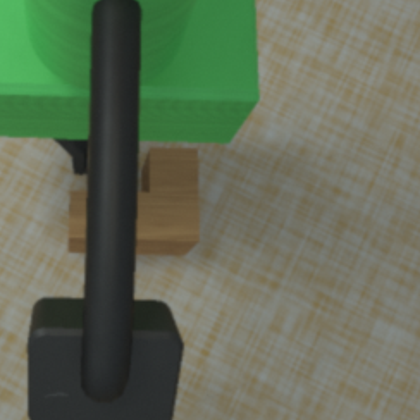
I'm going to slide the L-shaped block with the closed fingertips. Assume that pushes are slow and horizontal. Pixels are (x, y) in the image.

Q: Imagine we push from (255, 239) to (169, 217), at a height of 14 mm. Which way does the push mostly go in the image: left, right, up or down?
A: left

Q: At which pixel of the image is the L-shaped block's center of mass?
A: (140, 212)

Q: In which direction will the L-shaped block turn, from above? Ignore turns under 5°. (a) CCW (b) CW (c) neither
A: c
